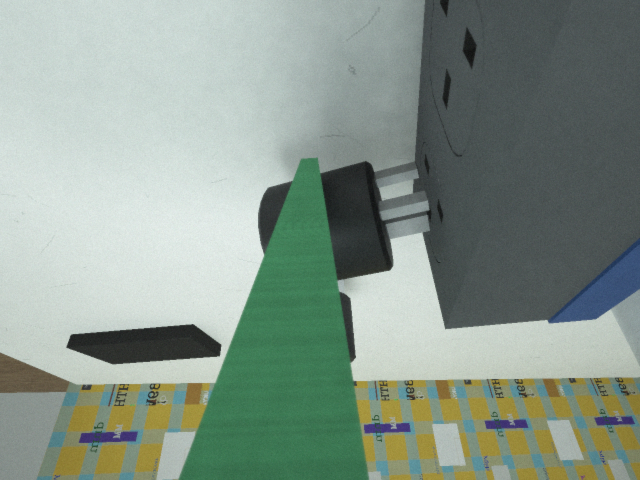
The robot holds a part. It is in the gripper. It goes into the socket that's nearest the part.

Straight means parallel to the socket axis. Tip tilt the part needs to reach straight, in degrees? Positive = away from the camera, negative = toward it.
+6.2°

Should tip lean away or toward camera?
away

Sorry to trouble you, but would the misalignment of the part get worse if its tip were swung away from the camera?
No

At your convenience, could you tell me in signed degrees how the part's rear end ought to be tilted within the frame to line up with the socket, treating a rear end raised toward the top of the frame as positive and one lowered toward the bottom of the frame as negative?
+5.3°

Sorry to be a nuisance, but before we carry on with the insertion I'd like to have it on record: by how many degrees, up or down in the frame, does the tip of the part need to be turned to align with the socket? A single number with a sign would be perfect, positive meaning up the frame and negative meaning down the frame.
-5.3°
